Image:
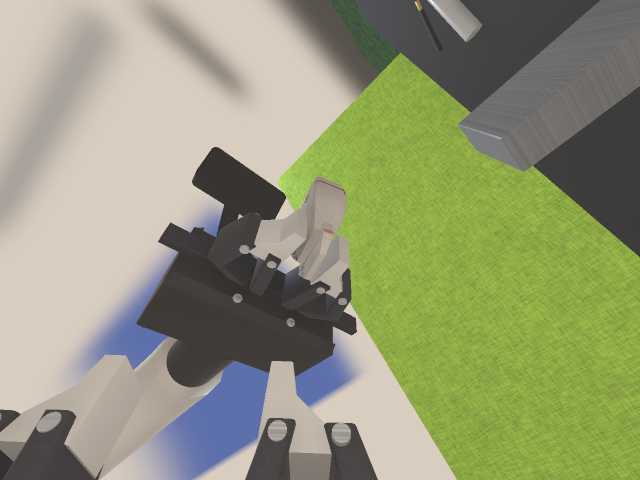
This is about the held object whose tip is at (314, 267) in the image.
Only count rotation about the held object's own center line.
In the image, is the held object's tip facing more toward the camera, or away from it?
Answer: Toward
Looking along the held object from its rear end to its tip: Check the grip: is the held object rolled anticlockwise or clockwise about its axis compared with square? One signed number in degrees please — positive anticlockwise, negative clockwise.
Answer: -14
